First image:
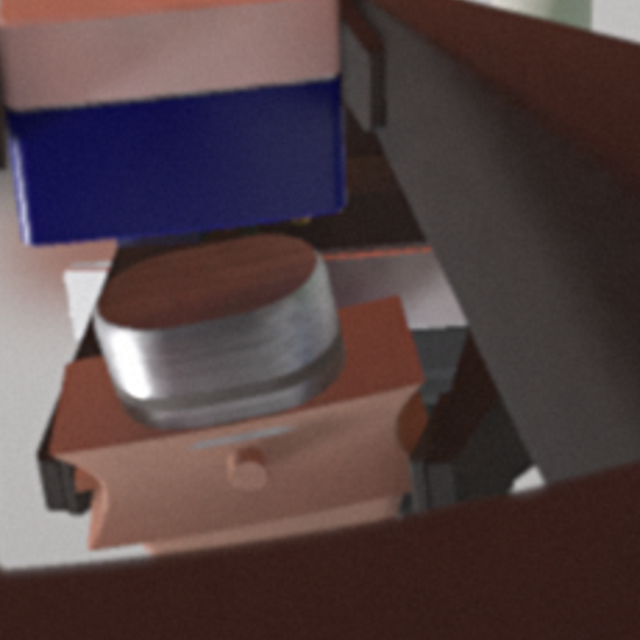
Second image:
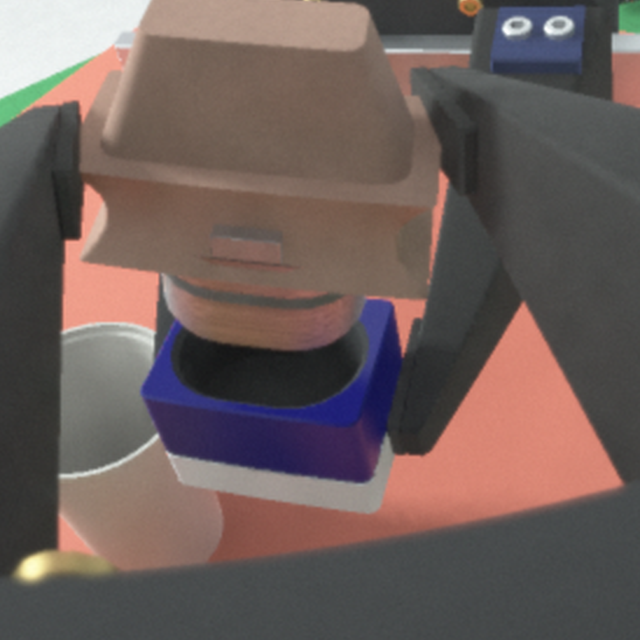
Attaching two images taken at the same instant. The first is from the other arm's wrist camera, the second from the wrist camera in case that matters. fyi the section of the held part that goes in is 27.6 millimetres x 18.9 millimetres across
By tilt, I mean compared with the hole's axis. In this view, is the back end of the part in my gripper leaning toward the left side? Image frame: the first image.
No
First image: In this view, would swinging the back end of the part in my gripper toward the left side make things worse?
No
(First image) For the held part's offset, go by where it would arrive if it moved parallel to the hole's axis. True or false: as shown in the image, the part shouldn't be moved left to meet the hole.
False
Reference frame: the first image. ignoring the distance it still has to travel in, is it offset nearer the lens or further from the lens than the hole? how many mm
further from the lens, 2 mm
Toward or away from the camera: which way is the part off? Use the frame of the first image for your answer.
Away from the camera
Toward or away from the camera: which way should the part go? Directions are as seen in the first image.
Toward the camera
